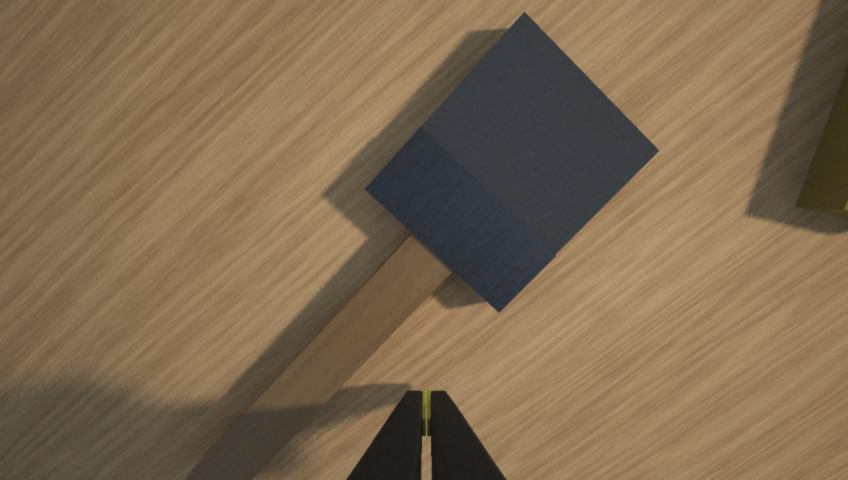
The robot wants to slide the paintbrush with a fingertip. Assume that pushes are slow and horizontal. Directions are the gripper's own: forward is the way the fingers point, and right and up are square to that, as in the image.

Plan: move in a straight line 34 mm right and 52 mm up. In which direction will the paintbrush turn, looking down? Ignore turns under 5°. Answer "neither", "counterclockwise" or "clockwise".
counterclockwise

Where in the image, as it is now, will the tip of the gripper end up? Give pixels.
(528, 250)

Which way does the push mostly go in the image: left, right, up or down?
up

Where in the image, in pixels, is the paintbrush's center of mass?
(431, 250)

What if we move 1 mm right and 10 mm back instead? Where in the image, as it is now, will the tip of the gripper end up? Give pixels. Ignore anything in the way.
(428, 413)

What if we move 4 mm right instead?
(438, 397)

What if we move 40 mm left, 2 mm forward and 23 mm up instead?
(311, 331)

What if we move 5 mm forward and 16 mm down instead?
(426, 431)

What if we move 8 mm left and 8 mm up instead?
(402, 376)
